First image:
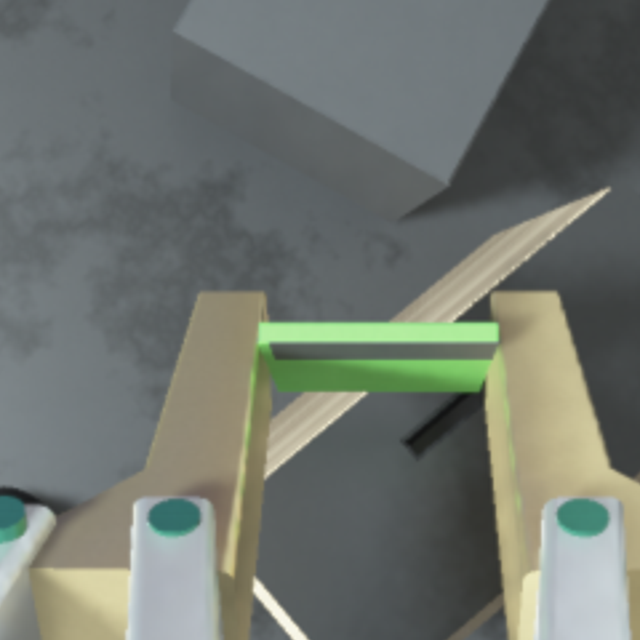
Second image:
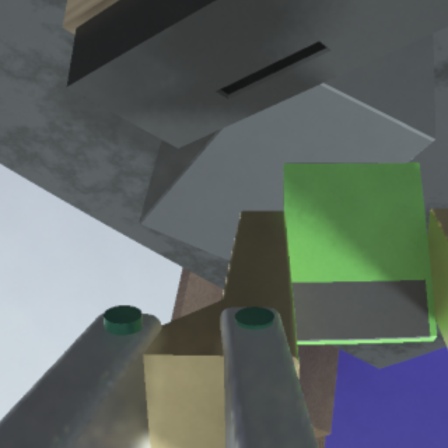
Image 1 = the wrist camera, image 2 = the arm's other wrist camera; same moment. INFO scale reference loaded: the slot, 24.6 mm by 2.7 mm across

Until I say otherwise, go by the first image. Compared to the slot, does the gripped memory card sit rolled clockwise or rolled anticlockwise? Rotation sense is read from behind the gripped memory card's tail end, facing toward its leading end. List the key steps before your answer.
Across its leading end, its midline runs from (278, 383) to (478, 383)
Matched to the slot, that would run from (301, 447) to (454, 319)
So it's rolled about 40° clockwise
Answer: Clockwise

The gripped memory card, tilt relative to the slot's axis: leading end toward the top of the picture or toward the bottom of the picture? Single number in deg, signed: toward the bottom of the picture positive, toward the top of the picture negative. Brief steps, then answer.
Leading end at (378, 383)
30 mm back along its center line: (378, 336)
If it were straight, that would be at (378, 336)
The difference has a component of 0.0 px toward the bottom of the picture
At about 9.78 px/mm, that's 0.0 / 9.78 = 0.0 mm
Its tail end leans asin(0.0 / 30) = 0° that way
Answer: 0

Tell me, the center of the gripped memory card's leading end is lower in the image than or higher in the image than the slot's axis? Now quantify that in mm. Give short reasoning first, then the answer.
Leading end at (378, 383), slot at (480, 389)
Gap along the axis ≈ 22.0 mm
Pushed straight in, it lands at (378, 409)
Its miss has a component of 19.4 px toward the bottom of the picture
Scale that way ≈ 7.37 px/mm
Offset = 19.4 / 7.37 = 2.6 mm
Answer: Lower, 2.6 mm

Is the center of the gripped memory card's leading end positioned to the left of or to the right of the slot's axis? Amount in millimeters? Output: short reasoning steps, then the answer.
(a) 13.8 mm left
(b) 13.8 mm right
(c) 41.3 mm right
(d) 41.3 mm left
Leading end at (378, 383), slot at (480, 389)
Gap along the axis ≈ 22.0 mm
Pushed straight in, it lands at (378, 409)
Its miss has a component of 102.4 px to the left
Scale that way ≈ 7.44 px/mm
Offset = 102.4 / 7.44 = 13.8 mm
Answer: a

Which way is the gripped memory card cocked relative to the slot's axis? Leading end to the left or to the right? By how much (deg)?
0°

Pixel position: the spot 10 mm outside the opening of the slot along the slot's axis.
(486, 377)

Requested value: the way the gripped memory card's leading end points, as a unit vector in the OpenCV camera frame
[0.00, 0.17, 0.98]

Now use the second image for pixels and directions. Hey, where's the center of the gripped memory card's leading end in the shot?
(351, 165)

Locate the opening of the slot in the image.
(271, 71)

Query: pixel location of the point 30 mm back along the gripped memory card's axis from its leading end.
(361, 329)

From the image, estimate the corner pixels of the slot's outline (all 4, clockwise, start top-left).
(219, 91), (318, 43), (327, 50), (228, 97)

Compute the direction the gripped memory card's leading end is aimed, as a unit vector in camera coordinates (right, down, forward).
[0.00, -0.84, 0.54]

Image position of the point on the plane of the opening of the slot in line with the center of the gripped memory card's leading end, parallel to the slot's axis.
(344, 63)

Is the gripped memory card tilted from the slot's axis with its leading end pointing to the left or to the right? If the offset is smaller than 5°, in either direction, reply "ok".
ok
